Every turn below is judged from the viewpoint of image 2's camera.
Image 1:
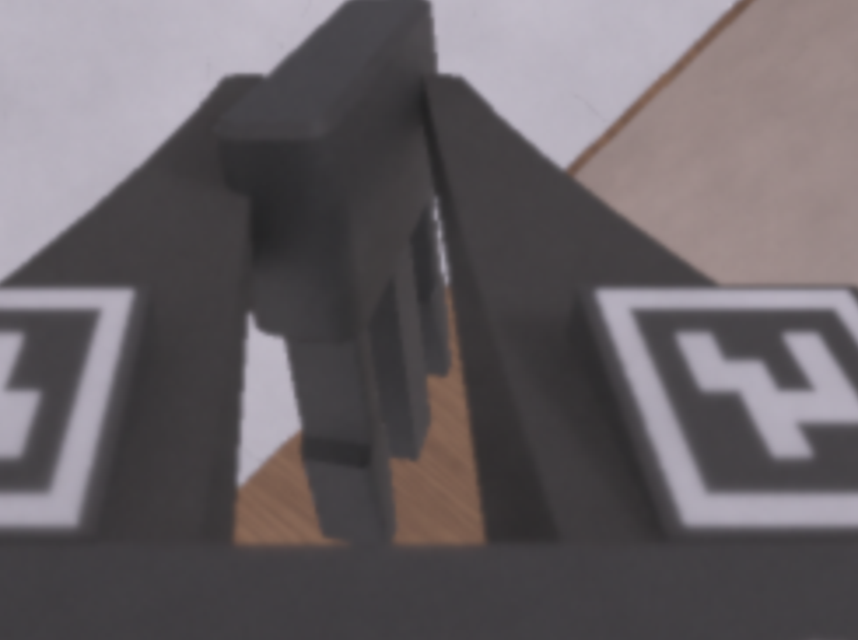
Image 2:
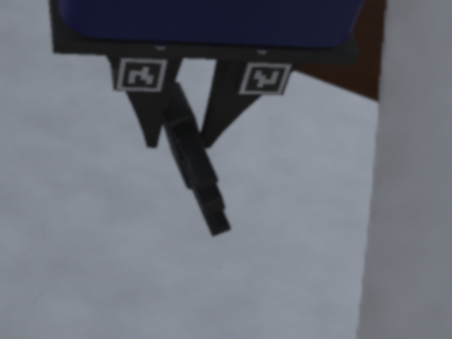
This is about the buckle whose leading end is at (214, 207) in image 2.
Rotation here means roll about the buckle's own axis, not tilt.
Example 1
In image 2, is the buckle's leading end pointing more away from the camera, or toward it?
Toward

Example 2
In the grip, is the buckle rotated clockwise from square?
No

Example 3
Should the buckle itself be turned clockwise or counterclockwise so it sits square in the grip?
Clockwise
